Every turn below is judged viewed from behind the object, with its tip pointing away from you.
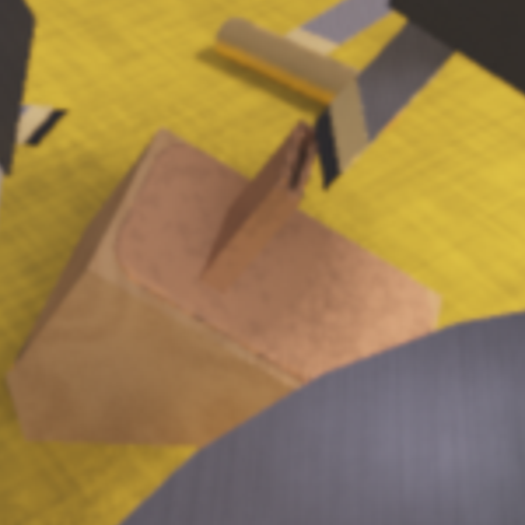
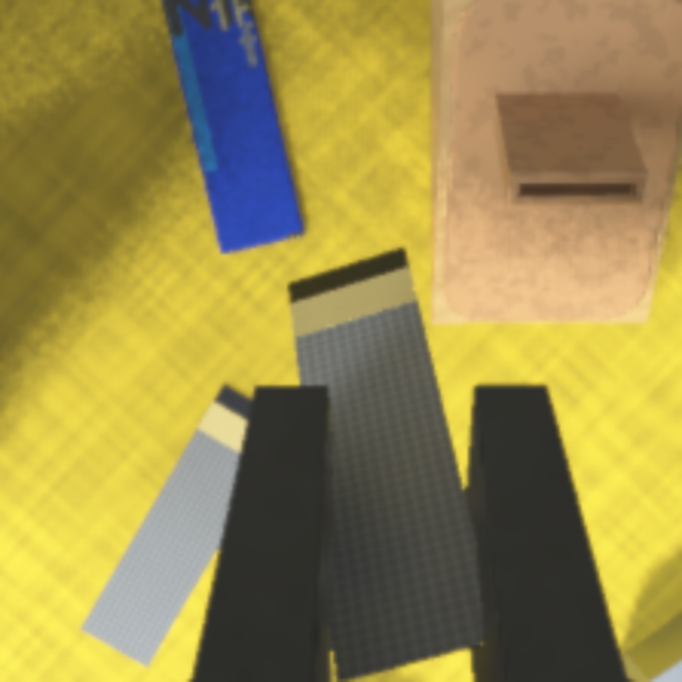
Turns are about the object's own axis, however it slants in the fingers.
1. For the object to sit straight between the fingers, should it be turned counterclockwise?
No
